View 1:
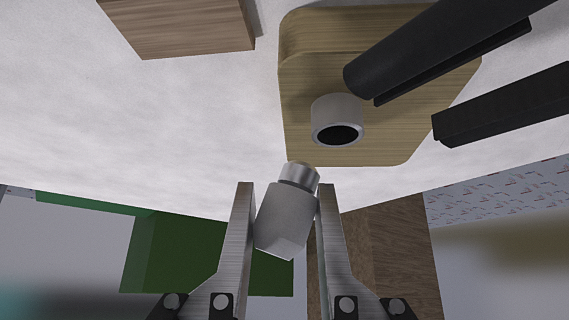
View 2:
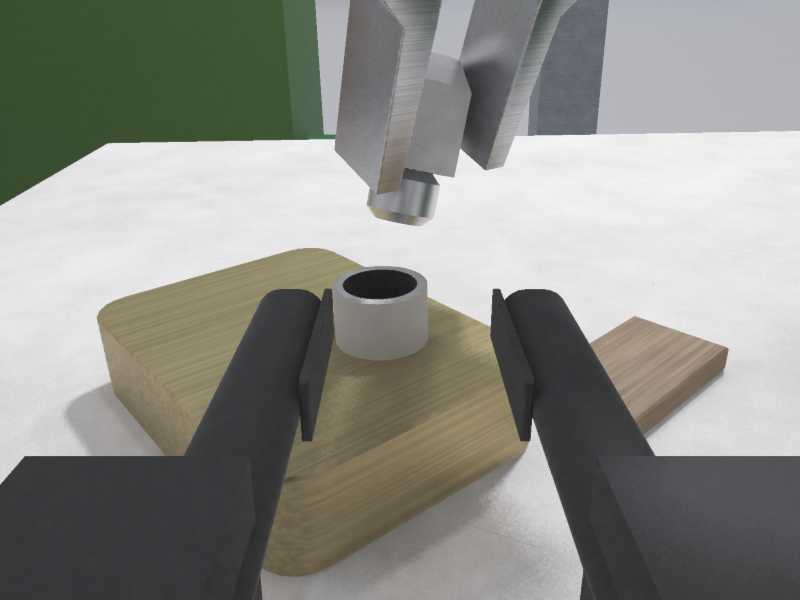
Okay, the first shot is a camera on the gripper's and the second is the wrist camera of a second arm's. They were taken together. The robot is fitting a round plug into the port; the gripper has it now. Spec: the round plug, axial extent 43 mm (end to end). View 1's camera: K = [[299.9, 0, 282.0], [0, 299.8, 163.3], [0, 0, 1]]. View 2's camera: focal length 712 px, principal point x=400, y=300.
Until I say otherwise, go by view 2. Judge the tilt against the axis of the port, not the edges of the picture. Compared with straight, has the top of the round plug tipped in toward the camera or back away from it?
It has tipped 15 degrees back away from the camera.

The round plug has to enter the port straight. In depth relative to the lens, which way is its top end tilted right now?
Away from the lens

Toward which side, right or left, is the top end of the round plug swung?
right

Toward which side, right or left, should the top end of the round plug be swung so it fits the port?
left

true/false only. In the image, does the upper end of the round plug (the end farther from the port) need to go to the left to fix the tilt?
true

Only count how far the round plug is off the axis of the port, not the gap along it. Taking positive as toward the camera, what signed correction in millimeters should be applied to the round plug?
+18.4 mm

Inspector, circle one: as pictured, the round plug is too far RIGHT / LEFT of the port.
Right
